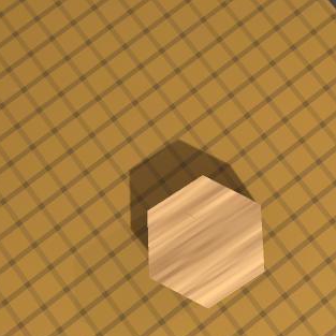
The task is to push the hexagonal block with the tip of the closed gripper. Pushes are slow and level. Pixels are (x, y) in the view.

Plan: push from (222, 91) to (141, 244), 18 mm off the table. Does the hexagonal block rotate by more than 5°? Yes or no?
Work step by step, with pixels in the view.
In the view, it goes mostly down.
The center of mass is at (208, 239).
The push's line passes left of the center of mass.
Pushing down, left of the center of mass, turns it counterclockwise.
Answer: Yes
